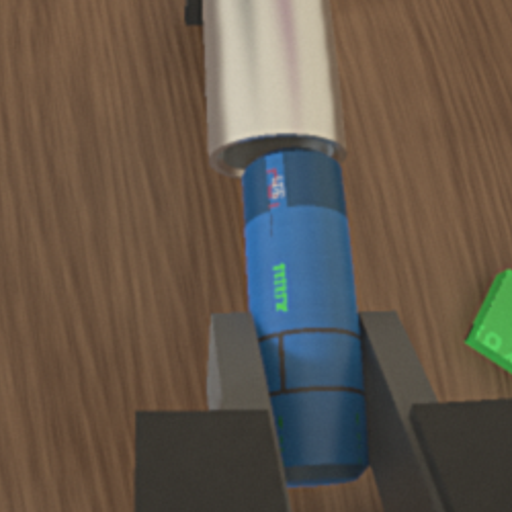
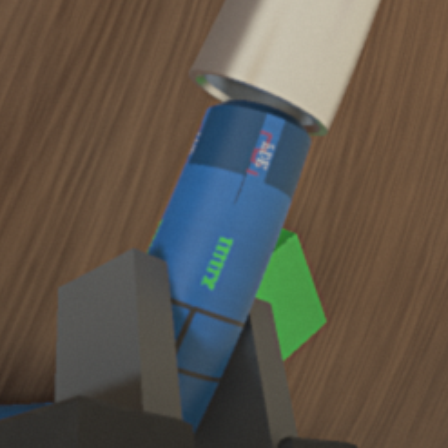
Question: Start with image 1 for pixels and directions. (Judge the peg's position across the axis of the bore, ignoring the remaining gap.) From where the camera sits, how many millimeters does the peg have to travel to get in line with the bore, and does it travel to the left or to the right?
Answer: 2 mm, to the left

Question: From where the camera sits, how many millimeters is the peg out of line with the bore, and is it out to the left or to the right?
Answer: 2 mm, to the right

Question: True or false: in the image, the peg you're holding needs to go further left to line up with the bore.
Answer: True

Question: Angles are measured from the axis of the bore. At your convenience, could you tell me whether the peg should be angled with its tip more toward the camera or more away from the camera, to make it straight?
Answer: Toward

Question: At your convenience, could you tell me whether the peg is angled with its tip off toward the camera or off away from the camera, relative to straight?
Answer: Away
